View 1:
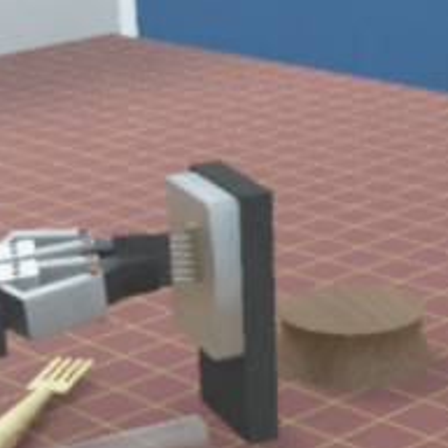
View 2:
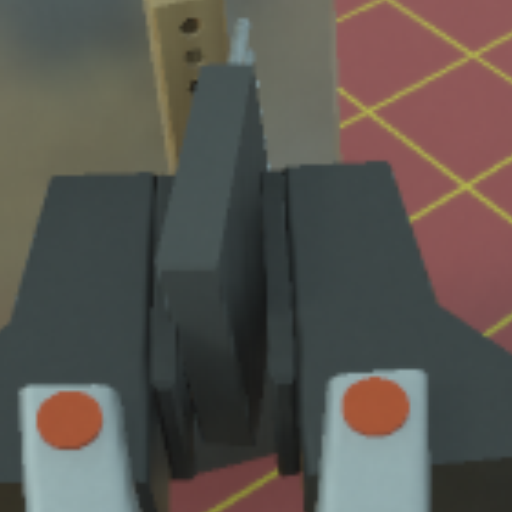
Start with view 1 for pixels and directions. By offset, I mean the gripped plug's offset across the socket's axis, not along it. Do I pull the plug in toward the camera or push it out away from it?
Push it out away from the camera, 5 mm.
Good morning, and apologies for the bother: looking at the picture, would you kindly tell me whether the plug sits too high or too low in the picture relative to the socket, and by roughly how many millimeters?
Too low, by 2 mm
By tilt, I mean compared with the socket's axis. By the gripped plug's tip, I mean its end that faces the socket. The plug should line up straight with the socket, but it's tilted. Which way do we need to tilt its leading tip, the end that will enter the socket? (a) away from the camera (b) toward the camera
a
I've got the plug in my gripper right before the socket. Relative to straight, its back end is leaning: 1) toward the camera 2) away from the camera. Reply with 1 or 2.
2
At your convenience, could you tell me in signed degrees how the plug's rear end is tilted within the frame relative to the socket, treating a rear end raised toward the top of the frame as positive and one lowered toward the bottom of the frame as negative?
+7°
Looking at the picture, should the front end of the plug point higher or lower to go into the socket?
higher
